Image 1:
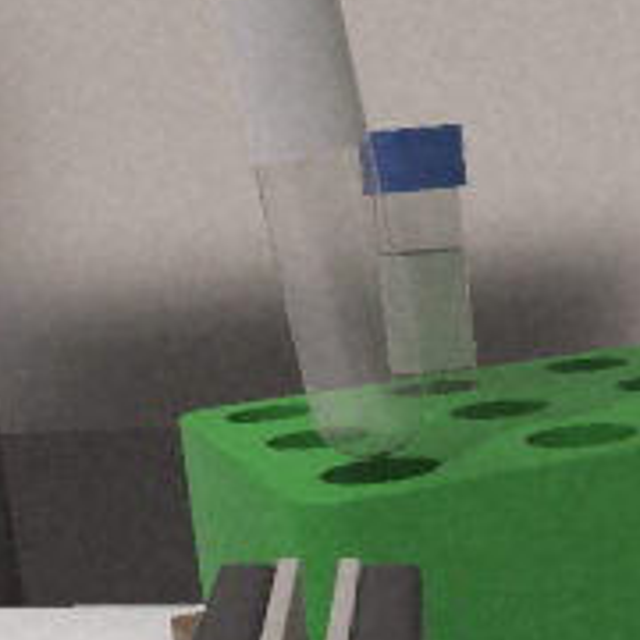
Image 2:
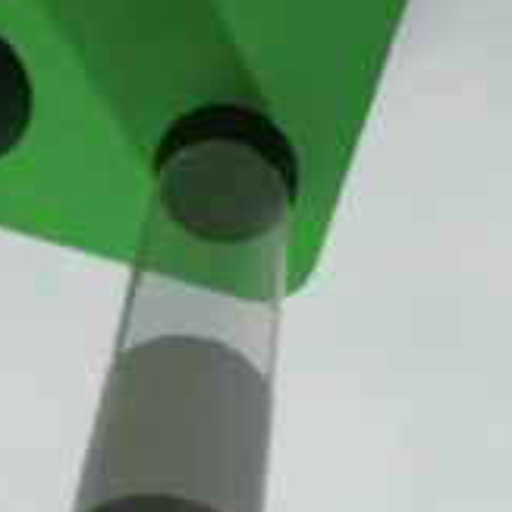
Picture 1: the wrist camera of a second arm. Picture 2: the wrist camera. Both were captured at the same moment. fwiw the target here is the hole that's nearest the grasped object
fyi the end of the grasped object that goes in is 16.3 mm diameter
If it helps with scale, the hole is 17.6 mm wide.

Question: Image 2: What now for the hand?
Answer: Tilt the grasped object's rear end 7 degrees to the near side, pivoting on its leading end. Then guide it straight in.
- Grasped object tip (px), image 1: [380, 455]
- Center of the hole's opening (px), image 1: [380, 470]
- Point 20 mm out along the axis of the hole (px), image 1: [364, 332]
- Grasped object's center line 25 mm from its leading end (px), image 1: [341, 286]
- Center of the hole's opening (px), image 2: [225, 175]
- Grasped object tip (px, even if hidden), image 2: [224, 180]
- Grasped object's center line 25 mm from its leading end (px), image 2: [205, 297]
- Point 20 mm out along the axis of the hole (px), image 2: [213, 245]
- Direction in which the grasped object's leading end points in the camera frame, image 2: [0.02, -0.65, 0.76]
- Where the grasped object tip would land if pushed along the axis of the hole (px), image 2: [225, 173]
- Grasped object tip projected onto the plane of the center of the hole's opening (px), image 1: [381, 469]
